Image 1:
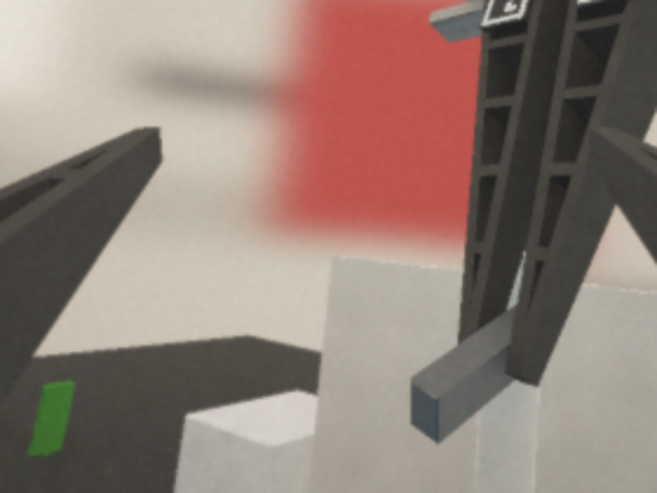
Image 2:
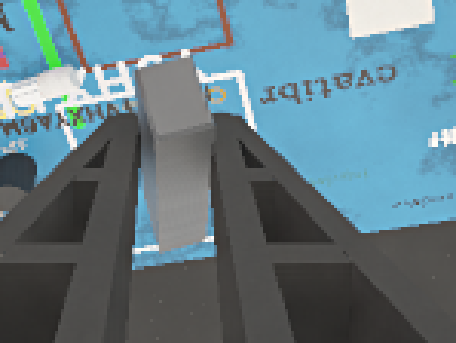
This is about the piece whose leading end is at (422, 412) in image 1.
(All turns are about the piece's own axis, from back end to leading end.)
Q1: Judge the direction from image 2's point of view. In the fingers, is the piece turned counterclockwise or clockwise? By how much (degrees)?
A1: Counterclockwise, 16°
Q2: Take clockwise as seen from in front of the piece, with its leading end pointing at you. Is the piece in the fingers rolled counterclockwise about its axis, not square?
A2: No
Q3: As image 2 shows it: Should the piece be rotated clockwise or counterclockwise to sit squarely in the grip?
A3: Clockwise
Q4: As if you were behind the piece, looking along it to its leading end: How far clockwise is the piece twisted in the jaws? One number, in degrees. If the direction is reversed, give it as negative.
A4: -16
